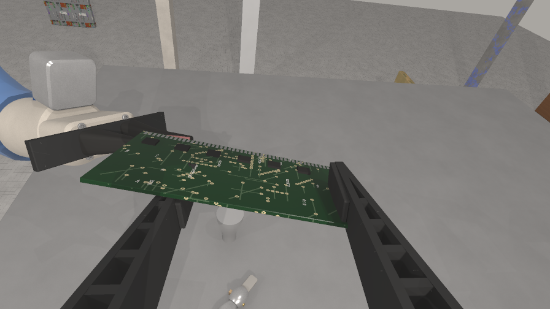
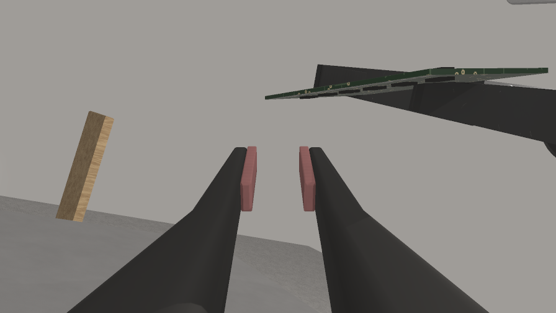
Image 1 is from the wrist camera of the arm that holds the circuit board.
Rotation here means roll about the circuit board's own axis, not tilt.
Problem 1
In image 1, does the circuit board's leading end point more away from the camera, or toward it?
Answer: away

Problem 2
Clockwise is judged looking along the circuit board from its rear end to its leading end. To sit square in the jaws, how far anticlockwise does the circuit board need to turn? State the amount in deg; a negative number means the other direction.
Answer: 12

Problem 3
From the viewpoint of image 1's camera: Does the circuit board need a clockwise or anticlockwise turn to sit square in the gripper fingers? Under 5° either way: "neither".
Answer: anticlockwise
